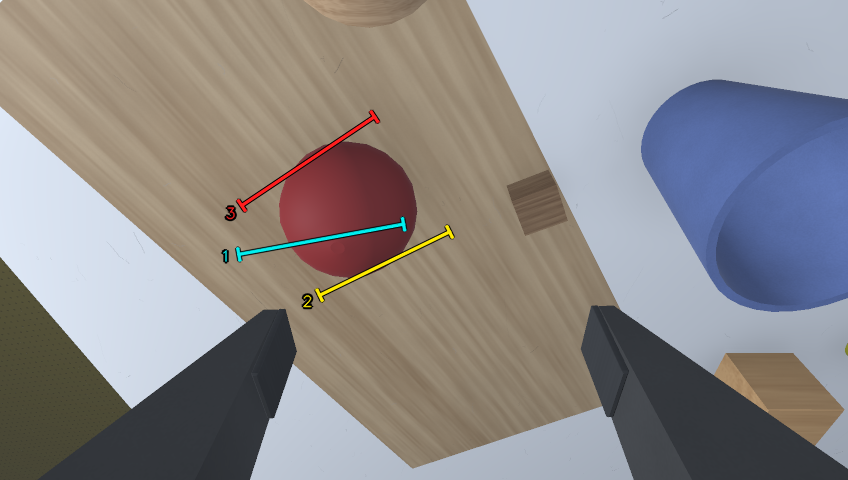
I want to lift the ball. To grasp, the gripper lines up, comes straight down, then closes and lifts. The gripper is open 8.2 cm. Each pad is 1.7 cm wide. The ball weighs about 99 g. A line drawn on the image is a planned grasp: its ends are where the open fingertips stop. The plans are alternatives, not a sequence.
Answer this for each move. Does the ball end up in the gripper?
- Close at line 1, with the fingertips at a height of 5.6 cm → No.
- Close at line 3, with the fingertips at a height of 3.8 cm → No.
